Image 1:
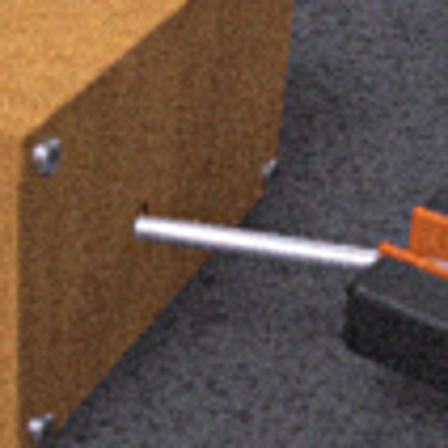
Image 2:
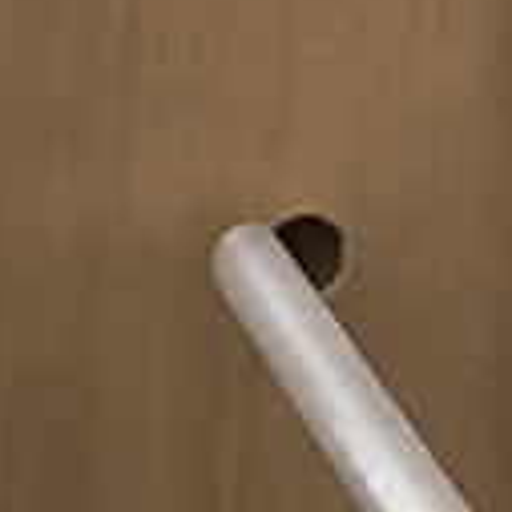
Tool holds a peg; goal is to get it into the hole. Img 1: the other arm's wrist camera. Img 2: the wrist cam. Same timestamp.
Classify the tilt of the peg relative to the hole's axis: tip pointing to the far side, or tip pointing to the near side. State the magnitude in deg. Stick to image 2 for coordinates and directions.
near side, 2°
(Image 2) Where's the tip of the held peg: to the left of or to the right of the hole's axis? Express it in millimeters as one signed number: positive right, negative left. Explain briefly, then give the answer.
Tip at (245, 257), hole at (304, 259)
Gap along the axis ≈ 0.8 mm
Pushed straight in, it lands at (245, 251)
Its miss has a component of 58.9 px left
Scale that way ≈ 17.6 px/mm
Offset = 58.9 / 17.6 = 3.3 mm
So: -3.3
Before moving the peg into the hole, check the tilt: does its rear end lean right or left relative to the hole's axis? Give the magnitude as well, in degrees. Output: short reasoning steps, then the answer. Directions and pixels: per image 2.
Tip at (245, 257)
20 mm back along its center line: (366, 438)
If it were straight, that would be at (244, 446)
The difference has a component of 122.8 px right
At about 20.35 px/mm, that's 122.8 / 20.35 = 6.0 mm
Its rear end leans asin(6.0 / 20) = 17° that way, so its tip points left
So: right, 17°
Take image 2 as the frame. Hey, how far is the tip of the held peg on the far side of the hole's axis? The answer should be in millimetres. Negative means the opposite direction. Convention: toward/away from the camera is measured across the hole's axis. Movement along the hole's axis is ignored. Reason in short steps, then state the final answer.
Image 2: tip at (245, 257), hole at (304, 259)
Image 1: tip at (137, 226), hole at (143, 217)
Let g be the gap along the axis, d the offset away from image 2's camera, and s the offset to the right in image 2
s ≈ -3.3 mm
In image 2 it looks -0.5 mm out along the axis: 0.43 g + 0.9 d + 0.02 s = -0.5
In image 1 it looks -0.4 mm out along the axis: 0.94 g + 0.23 d + 0.27 s = -0.4
Solving: g = 0.7 mm, d = -0.8 mm
So: -0.8
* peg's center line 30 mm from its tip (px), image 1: (331, 257)
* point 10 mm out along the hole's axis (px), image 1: (202, 237)
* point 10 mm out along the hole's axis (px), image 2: (308, 346)
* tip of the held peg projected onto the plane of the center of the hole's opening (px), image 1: (133, 225)
